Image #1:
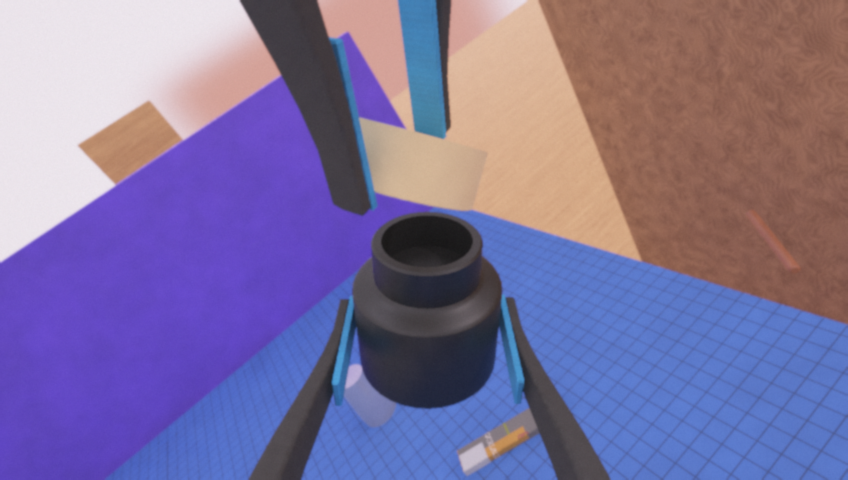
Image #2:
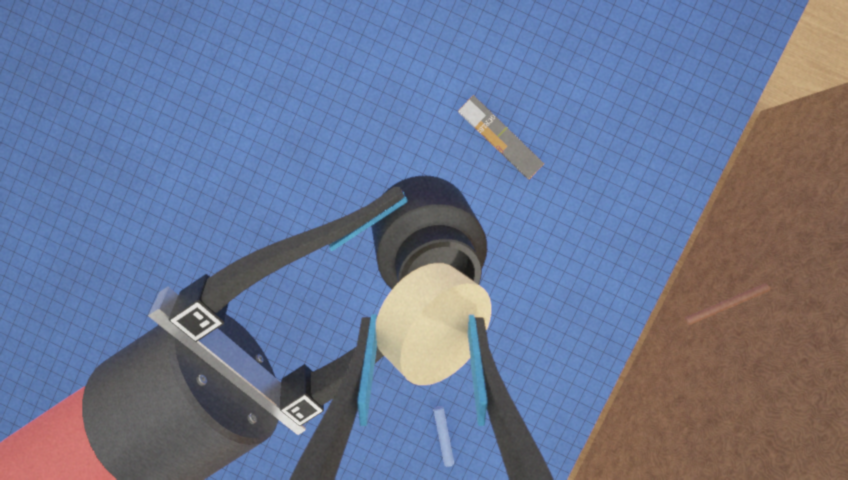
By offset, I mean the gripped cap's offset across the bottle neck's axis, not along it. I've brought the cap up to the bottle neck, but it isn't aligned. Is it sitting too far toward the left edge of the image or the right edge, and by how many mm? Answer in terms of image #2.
The left edge, 12.3 mm
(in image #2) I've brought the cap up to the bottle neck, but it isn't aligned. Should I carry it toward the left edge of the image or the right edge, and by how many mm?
The right edge, 12.3 mm
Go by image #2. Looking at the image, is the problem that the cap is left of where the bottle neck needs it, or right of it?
It's left of it.
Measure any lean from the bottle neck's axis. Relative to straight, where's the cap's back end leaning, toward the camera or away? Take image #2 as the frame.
It's leaning away from the camera.
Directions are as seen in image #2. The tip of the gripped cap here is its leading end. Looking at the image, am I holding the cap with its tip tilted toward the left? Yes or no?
Yes
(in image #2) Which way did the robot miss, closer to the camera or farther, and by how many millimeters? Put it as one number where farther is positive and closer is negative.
-4.3 mm
